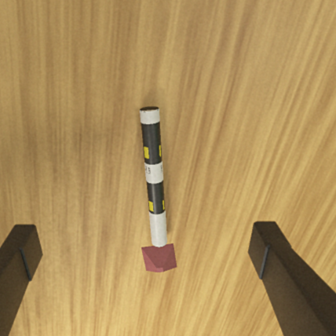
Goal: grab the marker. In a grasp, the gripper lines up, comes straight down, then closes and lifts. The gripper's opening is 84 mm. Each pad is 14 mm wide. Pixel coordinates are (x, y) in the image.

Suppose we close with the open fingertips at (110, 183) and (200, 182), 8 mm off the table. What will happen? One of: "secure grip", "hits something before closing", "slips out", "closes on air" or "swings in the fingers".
secure grip
